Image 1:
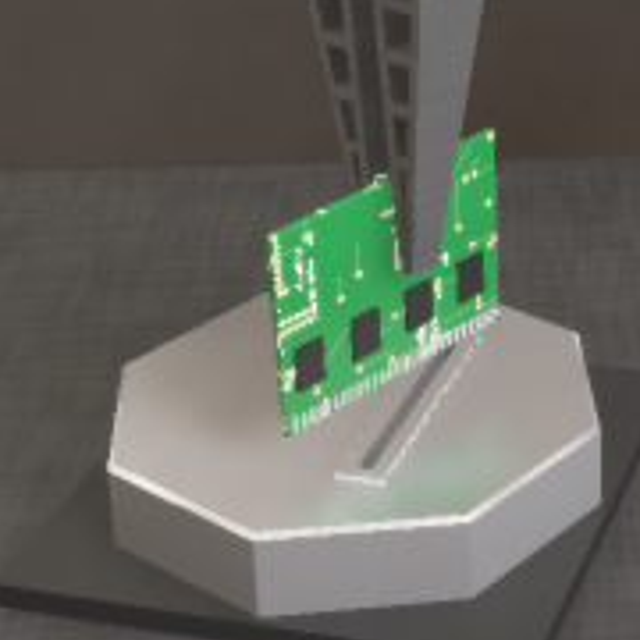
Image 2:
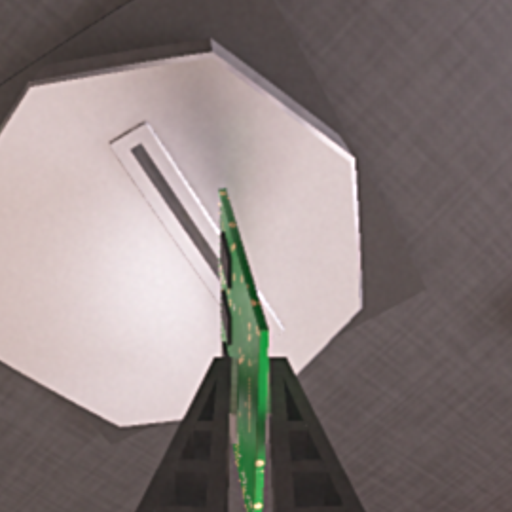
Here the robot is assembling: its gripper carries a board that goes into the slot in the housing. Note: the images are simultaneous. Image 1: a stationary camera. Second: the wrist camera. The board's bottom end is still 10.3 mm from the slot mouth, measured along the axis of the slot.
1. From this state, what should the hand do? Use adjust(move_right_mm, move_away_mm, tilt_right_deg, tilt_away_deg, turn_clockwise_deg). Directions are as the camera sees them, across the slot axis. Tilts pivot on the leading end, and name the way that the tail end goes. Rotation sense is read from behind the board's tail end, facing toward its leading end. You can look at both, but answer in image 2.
adjust(-4.0, -8.5, -5, -5, -30)
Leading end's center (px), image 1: (395, 375)
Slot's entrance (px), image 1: (414, 395)
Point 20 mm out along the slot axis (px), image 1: (410, 312)
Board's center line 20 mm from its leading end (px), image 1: (390, 295)
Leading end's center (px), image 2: (223, 298)
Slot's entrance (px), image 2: (202, 245)
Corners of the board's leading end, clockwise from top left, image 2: (218, 191), (226, 191), (227, 384), (221, 385)
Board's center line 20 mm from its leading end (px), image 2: (236, 354)
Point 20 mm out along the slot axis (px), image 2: (204, 288)
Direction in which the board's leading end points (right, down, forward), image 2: [-0.17, -0.47, 0.87]
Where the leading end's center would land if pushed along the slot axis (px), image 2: (221, 275)
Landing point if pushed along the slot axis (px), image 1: (397, 418)

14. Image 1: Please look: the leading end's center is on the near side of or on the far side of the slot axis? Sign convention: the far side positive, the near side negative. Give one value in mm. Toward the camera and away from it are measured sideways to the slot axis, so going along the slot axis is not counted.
-8.6
